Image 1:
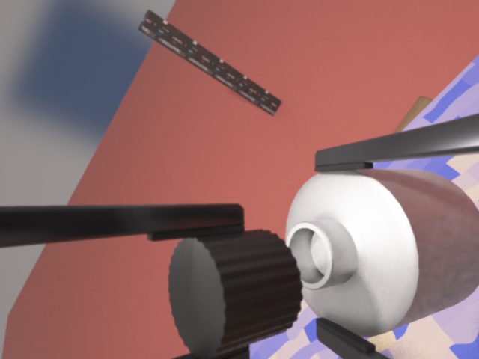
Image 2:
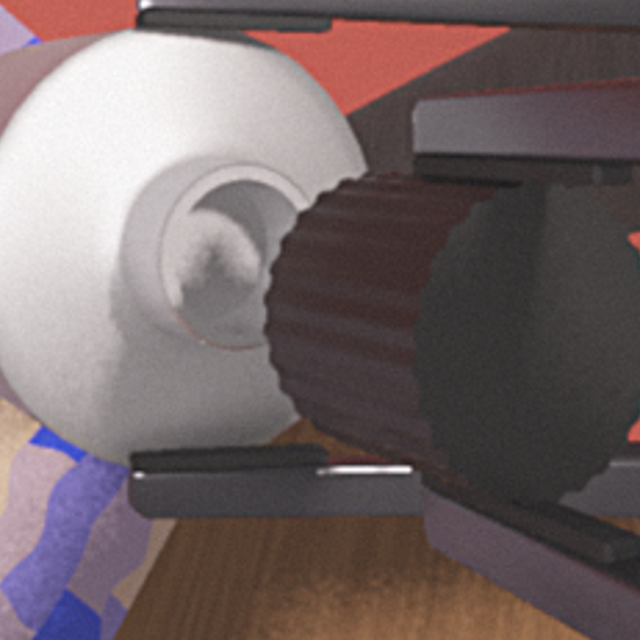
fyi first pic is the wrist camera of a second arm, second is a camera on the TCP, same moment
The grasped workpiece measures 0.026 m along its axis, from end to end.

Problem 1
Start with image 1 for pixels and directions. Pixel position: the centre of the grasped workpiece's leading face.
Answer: (266, 279)
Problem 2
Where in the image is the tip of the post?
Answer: (307, 255)
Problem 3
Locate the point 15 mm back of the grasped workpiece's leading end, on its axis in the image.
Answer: (226, 288)
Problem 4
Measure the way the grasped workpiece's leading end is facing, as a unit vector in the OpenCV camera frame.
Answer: [0.81, 0.00, 0.59]
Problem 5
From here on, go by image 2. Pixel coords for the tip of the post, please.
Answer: (243, 256)
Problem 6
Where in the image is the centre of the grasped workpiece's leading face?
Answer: (379, 308)
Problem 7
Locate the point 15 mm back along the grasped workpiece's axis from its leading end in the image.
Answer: (465, 325)
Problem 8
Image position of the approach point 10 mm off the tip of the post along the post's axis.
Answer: (281, 263)
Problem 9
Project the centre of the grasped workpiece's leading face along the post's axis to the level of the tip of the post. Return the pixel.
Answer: (280, 284)
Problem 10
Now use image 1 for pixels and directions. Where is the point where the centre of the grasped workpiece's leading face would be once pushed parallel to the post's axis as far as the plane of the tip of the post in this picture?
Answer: (318, 269)
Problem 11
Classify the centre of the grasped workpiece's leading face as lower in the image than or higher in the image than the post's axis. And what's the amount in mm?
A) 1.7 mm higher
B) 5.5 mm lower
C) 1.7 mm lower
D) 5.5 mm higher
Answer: B
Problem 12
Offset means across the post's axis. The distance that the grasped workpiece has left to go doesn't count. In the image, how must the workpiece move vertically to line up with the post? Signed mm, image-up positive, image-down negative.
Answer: +5.5 mm
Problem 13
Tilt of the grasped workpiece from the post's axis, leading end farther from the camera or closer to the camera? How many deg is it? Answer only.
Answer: 3° farther
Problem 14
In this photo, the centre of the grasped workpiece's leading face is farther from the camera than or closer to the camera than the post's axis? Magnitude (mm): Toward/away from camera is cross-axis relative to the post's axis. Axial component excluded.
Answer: 4.3 mm closer
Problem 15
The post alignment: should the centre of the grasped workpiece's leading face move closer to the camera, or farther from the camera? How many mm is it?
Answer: 4.3 mm farther
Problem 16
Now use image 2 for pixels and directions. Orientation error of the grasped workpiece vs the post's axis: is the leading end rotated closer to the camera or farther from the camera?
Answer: closer
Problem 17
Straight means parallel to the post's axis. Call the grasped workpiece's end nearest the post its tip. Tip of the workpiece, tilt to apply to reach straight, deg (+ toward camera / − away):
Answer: -3°
